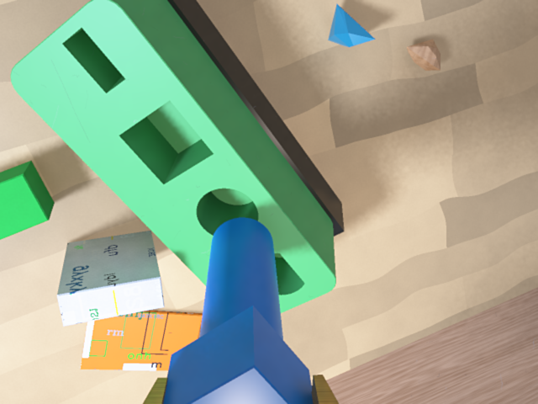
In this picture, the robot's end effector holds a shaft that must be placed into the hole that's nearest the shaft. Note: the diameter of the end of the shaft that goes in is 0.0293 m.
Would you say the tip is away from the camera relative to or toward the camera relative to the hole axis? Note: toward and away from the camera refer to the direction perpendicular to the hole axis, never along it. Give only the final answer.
Away

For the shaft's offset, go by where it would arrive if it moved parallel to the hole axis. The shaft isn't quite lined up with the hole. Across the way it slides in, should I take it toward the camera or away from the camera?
toward

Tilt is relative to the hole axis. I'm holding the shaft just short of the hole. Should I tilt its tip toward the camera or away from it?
Toward the camera.

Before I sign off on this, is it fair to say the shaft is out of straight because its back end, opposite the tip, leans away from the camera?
No

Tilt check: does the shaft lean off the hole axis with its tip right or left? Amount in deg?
Left, 4.5 degrees

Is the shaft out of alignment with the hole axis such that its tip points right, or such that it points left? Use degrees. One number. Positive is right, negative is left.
-4.5

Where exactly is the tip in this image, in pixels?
(242, 245)

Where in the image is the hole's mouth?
(227, 214)

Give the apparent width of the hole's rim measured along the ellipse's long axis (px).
63 px

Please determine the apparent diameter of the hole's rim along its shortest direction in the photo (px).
50 px

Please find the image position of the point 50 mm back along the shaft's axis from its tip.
(241, 309)

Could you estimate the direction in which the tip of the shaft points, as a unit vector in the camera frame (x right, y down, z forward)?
[-0.04, -0.41, 0.91]

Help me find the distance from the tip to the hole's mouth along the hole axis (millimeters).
9.2 mm

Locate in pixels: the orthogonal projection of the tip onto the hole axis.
(224, 226)

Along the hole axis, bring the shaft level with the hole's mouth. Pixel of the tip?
(244, 233)
